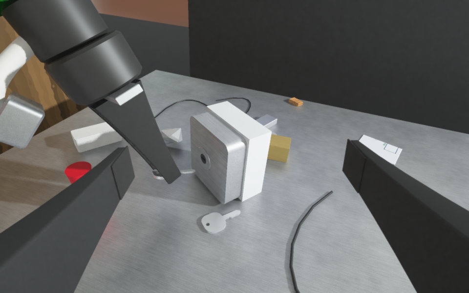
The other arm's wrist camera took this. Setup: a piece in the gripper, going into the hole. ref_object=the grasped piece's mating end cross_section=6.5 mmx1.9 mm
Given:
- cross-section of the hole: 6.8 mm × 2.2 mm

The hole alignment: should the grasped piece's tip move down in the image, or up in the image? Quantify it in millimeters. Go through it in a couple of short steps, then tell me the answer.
Tip at (195, 170), hole at (203, 158)
Gap along the axis ≈ 16.5 mm
Pushed straight in, it lands at (207, 165)
Its miss has a component of 8.2 px down in the image
Scale that way ≈ 0.87 px/mm
Offset = 8.2 / 0.87 = 9.4 mm
Answer: 9.4 mm up
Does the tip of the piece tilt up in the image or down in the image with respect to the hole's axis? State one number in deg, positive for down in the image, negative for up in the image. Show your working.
Tip at (195, 170)
30 mm back along its center line: (167, 173)
If it were straight, that would be at (170, 180)
The difference has a component of 7.6 px up in the image
At about 0.94 px/mm, that's 7.6 / 0.94 = 8.1 mm
Its tail end leans asin(8.1 / 30) = 16° that way, so its tip points down in the image
Answer: +16
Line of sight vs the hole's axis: 66 degrees
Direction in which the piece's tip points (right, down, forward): [0.90, -0.05, 0.44]
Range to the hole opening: 31.8 cm
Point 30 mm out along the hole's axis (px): (179, 167)
